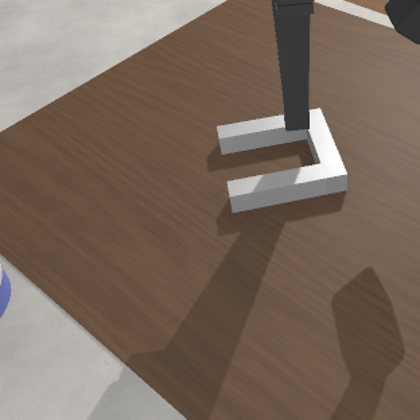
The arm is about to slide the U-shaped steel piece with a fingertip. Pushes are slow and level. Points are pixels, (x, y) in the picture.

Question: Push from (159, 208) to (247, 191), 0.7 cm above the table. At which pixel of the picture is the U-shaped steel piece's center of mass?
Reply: (289, 155)

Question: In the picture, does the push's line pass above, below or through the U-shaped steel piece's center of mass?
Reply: Below it

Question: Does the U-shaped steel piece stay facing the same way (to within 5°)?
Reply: No
